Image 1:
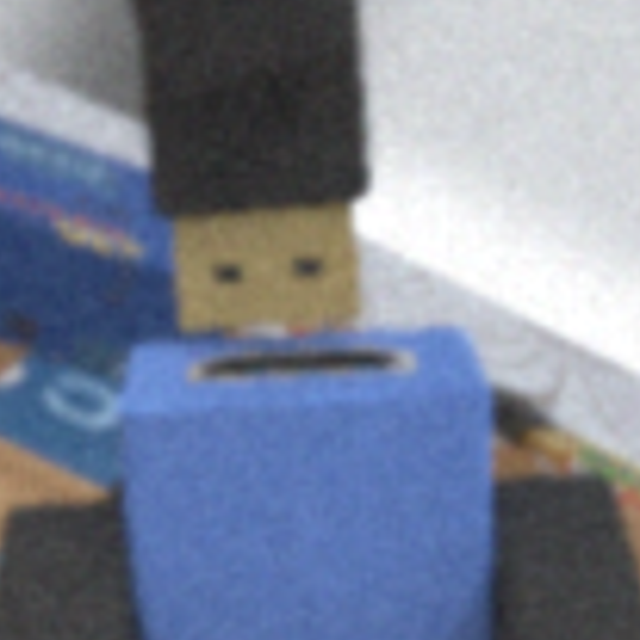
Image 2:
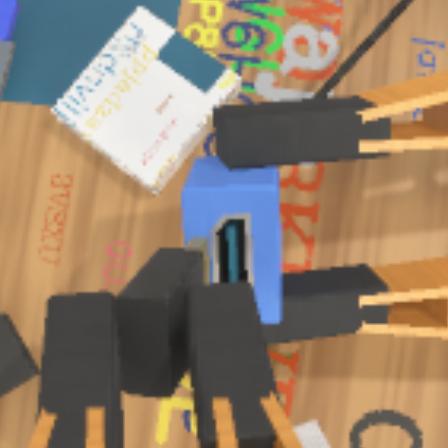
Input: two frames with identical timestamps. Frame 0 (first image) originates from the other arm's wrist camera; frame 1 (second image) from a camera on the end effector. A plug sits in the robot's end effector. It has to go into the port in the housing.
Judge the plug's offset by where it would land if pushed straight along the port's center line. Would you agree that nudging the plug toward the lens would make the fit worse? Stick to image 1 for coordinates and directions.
No
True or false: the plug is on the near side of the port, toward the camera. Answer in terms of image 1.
False
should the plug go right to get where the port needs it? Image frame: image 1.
yes
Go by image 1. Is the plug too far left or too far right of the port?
left
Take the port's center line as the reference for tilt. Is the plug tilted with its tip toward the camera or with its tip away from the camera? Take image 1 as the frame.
It's tilted 11° with its tip toward the camera.
